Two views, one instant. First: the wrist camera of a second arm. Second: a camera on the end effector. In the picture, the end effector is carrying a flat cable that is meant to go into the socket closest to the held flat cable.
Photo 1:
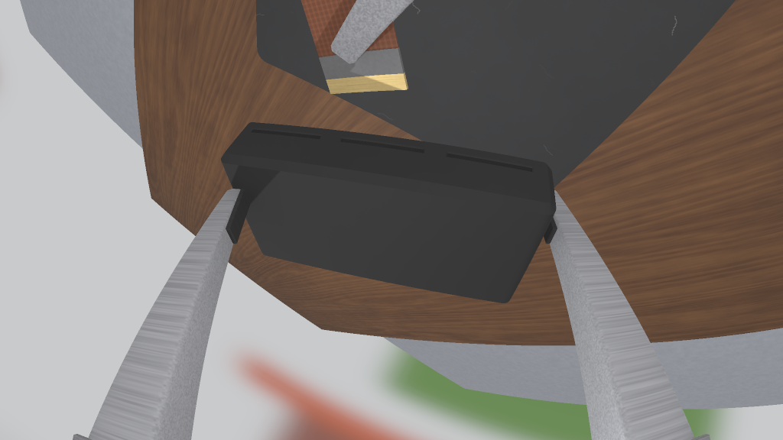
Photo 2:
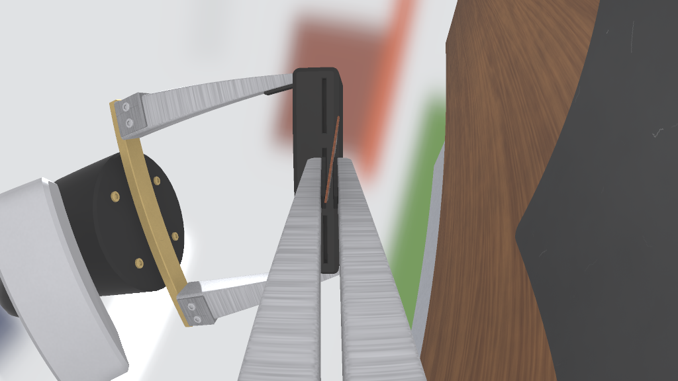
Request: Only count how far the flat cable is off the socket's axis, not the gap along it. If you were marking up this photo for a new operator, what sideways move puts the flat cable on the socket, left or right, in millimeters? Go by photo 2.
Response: Left, 4 mm

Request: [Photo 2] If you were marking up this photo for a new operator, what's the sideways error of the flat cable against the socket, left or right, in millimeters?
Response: Right, 4 mm

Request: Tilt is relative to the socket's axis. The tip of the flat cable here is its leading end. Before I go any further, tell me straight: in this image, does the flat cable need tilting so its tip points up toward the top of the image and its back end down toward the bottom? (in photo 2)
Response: Yes

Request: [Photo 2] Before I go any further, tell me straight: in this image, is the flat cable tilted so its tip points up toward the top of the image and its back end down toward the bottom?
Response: No

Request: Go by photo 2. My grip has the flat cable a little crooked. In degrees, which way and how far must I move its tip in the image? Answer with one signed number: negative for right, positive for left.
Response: -4.4°

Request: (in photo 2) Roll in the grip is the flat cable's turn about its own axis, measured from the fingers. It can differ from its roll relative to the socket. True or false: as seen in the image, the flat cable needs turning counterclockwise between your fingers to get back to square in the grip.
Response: True

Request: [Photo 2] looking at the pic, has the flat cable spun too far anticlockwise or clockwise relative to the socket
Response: clockwise

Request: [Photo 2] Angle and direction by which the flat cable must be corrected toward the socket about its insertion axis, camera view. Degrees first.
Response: 8.4° counterclockwise

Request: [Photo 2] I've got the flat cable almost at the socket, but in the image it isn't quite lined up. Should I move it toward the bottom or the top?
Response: bottom

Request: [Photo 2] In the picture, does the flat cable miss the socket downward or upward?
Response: It misses upward in the picture.
